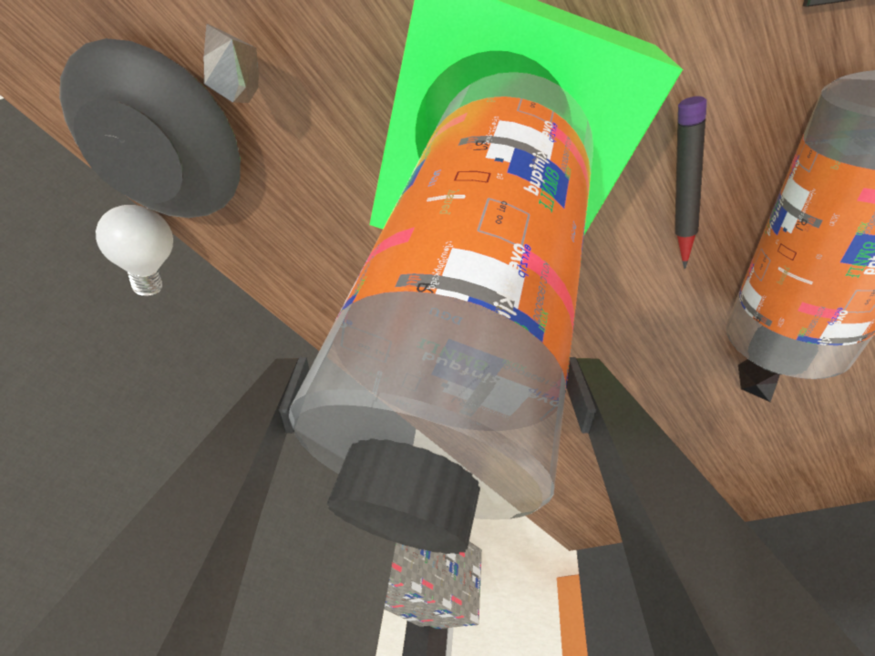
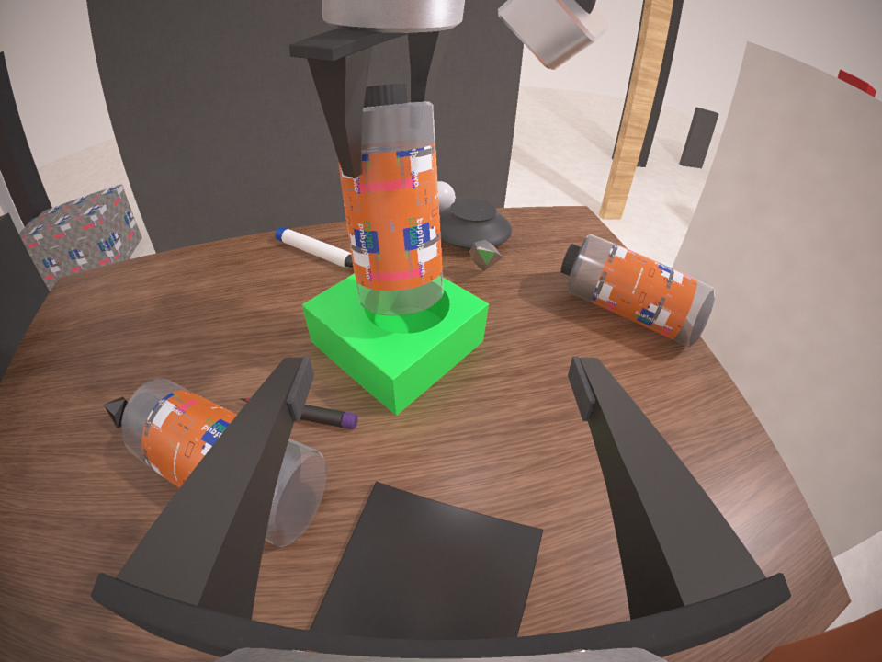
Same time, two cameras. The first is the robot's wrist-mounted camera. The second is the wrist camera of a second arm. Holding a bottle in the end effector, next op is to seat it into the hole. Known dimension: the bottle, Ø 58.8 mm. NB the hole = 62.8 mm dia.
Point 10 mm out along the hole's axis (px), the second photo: [406, 292]
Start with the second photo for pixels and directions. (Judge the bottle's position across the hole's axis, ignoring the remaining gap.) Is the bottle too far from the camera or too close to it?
Too close to the camera, by 7.3 mm.
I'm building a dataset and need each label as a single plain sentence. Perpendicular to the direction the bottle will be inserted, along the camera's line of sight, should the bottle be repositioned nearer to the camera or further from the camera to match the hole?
It should be repositioned further from the camera.
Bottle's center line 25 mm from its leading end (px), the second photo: [397, 262]
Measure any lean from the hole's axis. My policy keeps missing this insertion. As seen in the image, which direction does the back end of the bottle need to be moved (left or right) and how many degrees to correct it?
Right, 3.7 degrees
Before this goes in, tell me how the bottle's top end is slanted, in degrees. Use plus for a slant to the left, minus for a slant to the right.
+3.7°
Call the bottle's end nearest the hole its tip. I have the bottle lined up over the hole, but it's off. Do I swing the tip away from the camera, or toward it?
Away from the camera.
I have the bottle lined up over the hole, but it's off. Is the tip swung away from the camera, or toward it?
Toward the camera.
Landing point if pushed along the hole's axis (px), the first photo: [512, 139]
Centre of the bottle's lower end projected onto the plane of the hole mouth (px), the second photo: [401, 309]
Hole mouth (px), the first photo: [491, 139]
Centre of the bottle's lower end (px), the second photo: [401, 295]
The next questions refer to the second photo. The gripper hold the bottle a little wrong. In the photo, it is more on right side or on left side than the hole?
Left side
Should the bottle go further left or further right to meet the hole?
right
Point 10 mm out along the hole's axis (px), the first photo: [491, 149]
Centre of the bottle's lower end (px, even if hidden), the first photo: [512, 151]
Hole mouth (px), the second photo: [406, 302]
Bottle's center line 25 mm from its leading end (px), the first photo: [500, 190]
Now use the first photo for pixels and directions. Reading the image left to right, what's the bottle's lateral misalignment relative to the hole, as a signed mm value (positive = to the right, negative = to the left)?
+8.2 mm
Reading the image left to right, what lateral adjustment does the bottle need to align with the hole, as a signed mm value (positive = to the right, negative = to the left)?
-8.2 mm
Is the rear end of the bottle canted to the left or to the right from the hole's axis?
Left
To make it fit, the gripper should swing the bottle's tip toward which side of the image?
Left
